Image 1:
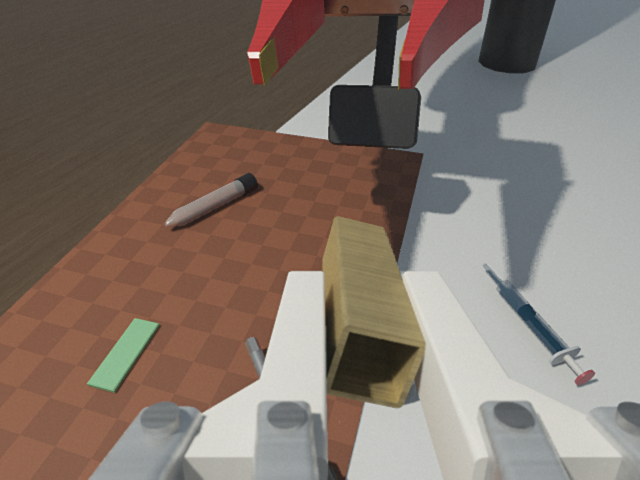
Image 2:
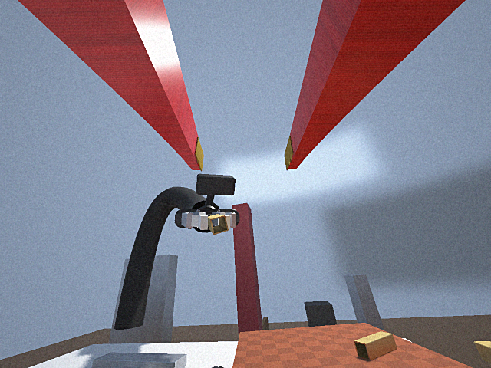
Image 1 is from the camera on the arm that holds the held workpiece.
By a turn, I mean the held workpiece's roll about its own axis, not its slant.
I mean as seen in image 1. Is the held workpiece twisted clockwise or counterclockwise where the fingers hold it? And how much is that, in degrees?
Clockwise, 14°
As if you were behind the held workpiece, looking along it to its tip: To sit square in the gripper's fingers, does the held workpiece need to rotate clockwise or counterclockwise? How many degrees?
Counterclockwise, 14°
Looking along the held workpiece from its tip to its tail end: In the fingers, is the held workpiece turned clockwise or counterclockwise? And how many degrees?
Counterclockwise, 14°
